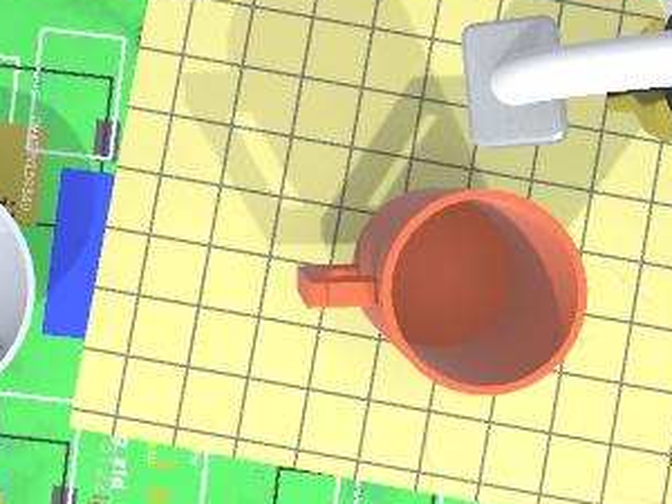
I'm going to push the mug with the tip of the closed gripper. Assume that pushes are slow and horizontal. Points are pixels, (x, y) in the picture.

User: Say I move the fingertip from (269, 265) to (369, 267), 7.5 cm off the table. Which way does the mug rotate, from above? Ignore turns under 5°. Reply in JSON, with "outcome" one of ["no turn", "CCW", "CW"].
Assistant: {"outcome": "no turn"}
